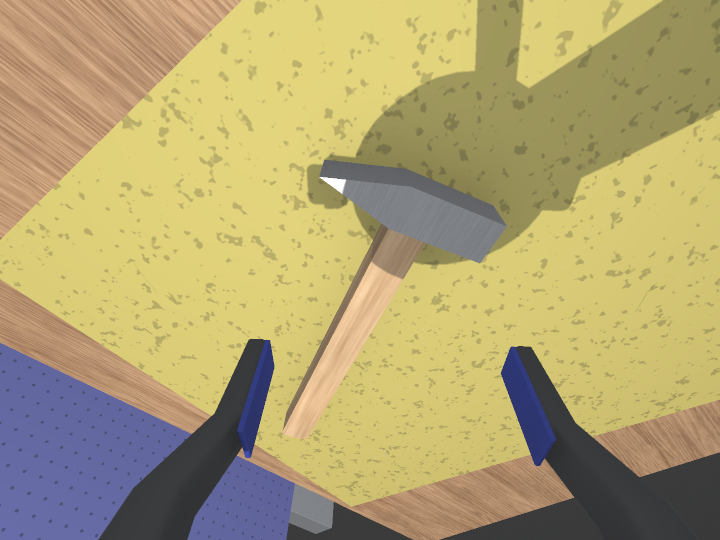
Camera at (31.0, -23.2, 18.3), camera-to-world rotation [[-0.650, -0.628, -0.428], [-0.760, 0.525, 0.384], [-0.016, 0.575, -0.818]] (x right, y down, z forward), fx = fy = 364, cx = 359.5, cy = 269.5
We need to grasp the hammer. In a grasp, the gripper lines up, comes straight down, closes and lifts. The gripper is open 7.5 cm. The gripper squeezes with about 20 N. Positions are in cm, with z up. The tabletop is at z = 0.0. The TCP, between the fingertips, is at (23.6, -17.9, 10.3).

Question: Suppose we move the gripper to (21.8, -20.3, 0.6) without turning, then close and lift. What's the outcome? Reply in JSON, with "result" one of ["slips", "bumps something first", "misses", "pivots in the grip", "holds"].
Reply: {"result": "holds"}

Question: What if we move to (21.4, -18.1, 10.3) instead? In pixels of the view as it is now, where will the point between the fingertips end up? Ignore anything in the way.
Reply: (430, 388)

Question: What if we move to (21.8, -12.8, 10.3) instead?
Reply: (316, 436)
